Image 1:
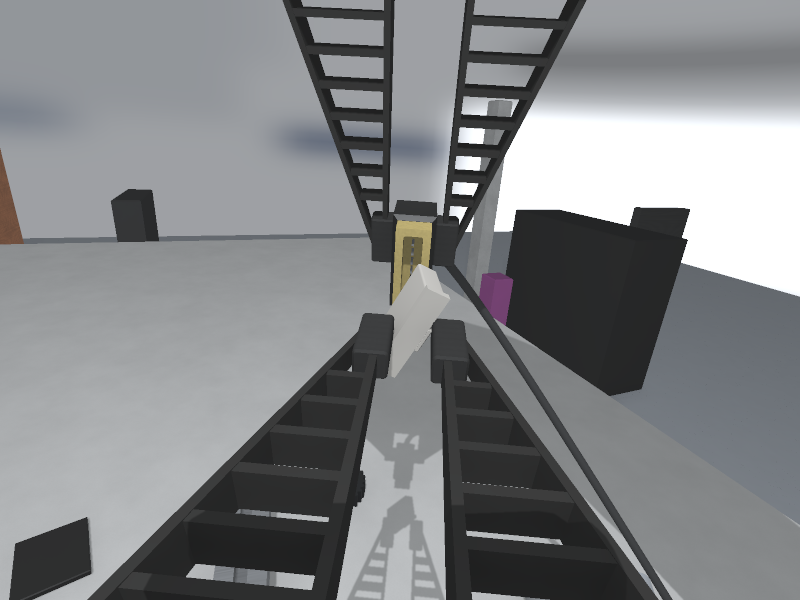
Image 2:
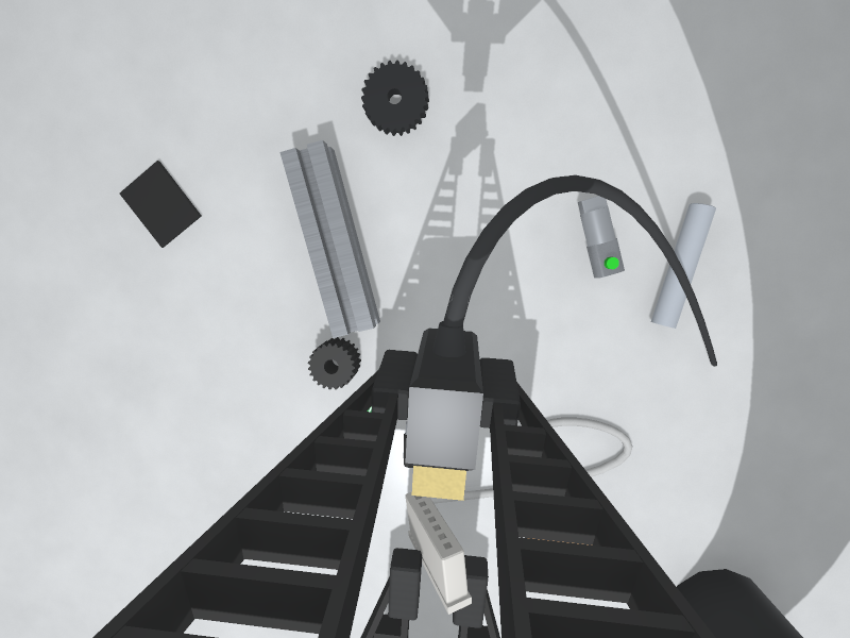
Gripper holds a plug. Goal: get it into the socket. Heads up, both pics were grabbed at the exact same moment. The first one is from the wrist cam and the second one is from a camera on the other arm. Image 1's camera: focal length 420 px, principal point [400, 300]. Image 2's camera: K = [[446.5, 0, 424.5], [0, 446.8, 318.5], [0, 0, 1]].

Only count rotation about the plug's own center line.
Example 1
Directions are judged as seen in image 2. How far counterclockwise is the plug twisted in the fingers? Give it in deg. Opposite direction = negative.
+27
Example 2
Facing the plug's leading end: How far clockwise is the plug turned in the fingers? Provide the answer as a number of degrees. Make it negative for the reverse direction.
-27
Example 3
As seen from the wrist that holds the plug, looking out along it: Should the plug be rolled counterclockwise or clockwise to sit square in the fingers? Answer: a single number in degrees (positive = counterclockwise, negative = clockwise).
+27
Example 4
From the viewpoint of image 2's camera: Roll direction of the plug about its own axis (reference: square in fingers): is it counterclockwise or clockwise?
counterclockwise
